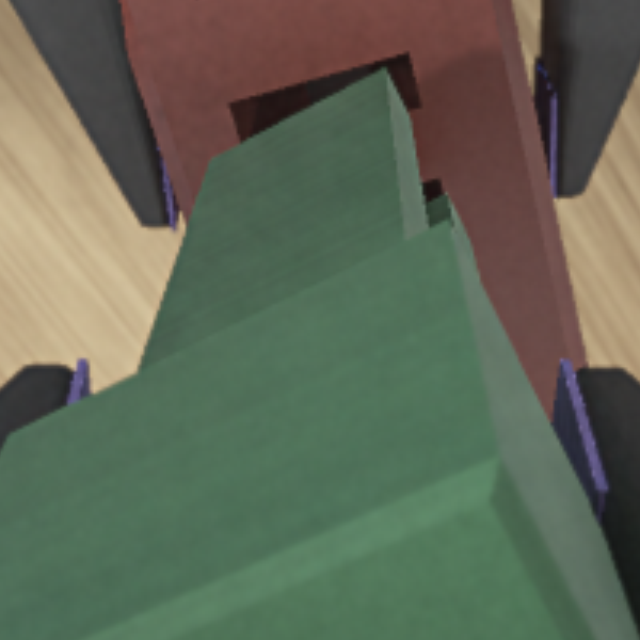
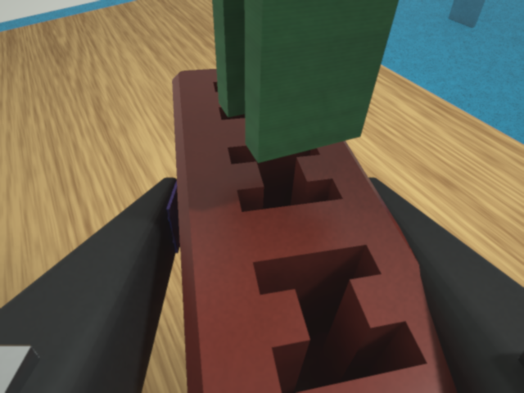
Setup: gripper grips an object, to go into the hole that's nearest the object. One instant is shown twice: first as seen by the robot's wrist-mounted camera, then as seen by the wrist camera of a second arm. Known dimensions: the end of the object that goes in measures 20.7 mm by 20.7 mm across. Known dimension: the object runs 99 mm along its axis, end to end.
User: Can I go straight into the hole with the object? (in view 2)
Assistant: Not yet. Twist the object 12° clockwise, as seen from its rear end. Then slide it straight in.

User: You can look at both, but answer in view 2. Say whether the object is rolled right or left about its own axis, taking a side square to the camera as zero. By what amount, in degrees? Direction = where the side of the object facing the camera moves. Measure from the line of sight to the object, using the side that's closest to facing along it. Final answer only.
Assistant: 29° right

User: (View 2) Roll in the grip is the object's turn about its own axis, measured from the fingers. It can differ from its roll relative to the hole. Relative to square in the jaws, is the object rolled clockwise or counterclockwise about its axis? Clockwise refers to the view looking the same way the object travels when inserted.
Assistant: Counterclockwise
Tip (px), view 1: (341, 200)
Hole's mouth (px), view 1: (342, 167)
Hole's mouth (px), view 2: (281, 171)
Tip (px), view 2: (286, 118)
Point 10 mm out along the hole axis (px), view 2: (284, 134)
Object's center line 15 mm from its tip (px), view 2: (293, 40)
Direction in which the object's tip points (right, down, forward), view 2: [-0.03, 0.70, 0.71]
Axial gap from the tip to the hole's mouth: 13.6 mm
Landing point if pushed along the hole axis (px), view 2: (281, 171)
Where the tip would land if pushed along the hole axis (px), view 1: (342, 166)
